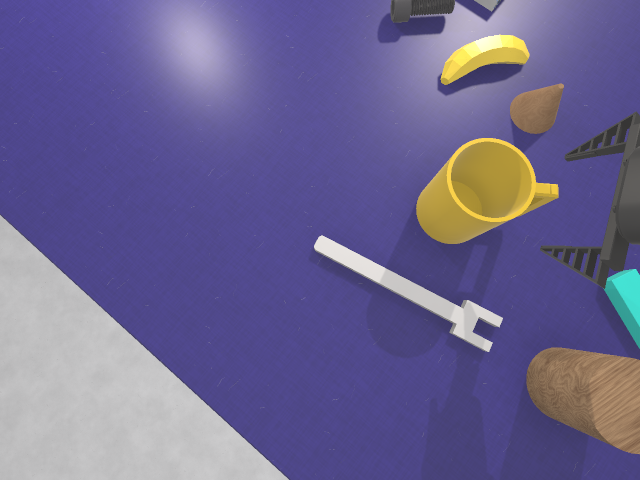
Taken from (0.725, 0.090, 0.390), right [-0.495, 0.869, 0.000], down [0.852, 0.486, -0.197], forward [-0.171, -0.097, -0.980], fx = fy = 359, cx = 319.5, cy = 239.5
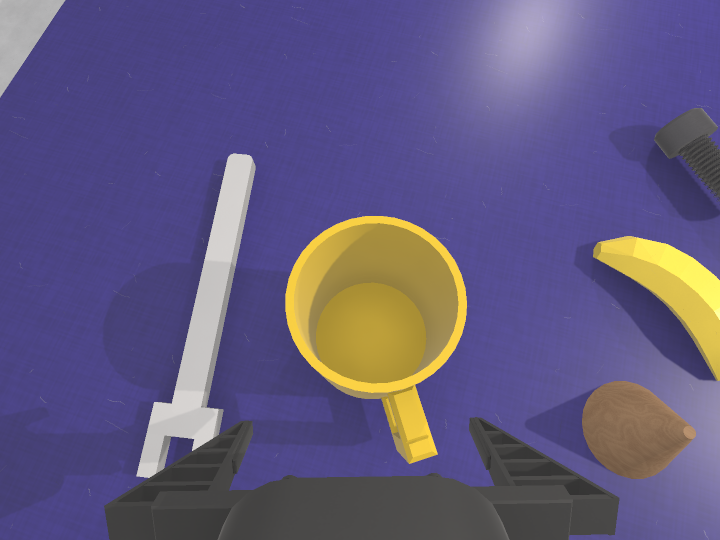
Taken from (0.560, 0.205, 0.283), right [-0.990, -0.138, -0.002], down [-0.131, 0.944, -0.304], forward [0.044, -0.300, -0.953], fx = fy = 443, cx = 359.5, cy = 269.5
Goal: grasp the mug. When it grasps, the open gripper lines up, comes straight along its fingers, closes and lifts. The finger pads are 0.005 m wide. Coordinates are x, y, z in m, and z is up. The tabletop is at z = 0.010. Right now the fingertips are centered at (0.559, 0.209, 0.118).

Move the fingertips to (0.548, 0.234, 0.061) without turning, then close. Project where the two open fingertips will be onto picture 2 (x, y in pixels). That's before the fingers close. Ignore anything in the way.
(294, 482) and (461, 479)

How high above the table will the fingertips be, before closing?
0.051 m

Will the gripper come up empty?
Yes.

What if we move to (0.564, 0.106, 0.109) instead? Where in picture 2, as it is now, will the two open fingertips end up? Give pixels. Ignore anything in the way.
(294, 178) and (467, 176)

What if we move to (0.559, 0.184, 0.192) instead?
(195, 313) and (559, 308)

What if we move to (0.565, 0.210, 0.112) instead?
(239, 425) and (447, 422)
